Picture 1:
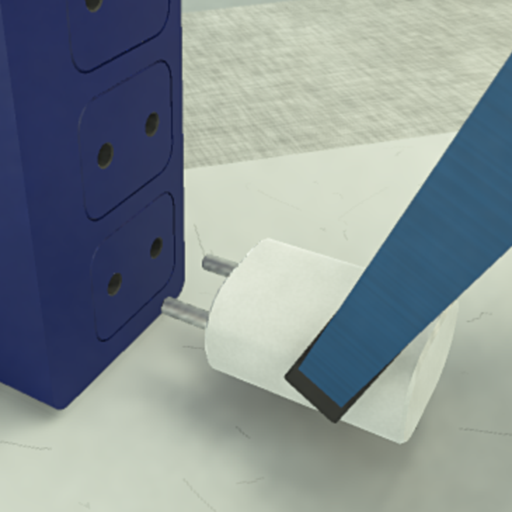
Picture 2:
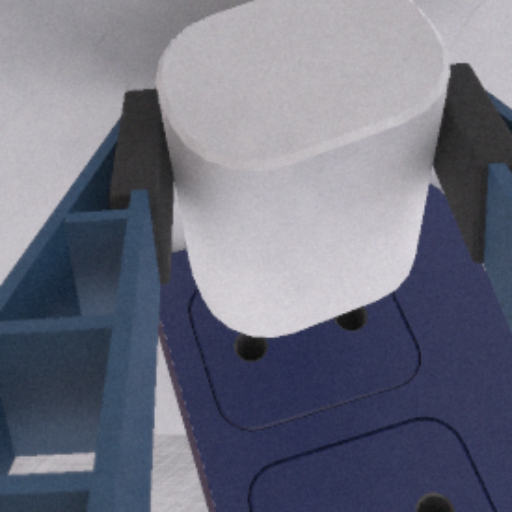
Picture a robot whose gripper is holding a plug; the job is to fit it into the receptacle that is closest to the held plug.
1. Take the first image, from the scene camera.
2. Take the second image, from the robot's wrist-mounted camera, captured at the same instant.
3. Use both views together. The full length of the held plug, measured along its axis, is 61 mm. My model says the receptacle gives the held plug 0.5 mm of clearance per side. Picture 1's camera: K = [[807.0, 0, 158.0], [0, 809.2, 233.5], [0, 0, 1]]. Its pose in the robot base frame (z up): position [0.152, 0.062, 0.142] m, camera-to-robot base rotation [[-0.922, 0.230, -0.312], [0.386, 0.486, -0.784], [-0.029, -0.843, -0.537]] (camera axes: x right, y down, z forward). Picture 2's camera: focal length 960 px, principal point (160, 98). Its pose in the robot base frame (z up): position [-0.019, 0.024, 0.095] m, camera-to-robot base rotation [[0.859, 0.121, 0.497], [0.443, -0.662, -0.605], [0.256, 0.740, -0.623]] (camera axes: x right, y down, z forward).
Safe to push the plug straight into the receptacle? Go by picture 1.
No. Twist the plug 5° clockwise, as seen from its tail end. Then push it straight in.

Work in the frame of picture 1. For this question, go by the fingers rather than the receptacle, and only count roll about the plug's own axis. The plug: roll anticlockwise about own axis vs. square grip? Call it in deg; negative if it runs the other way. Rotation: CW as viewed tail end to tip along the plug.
+19
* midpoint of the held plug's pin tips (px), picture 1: (185, 282)
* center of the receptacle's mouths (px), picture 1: (136, 265)
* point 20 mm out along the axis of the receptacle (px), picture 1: (203, 289)
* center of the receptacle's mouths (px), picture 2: (300, 330)
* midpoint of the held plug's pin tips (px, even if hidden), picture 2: (300, 294)
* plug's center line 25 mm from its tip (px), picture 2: (300, 218)
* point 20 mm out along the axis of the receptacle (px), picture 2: (300, 279)
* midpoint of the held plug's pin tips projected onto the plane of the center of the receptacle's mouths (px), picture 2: (301, 331)
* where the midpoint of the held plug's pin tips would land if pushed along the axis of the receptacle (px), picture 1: (136, 264)

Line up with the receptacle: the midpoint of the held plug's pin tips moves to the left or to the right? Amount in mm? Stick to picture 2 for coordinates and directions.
0.1 mm left
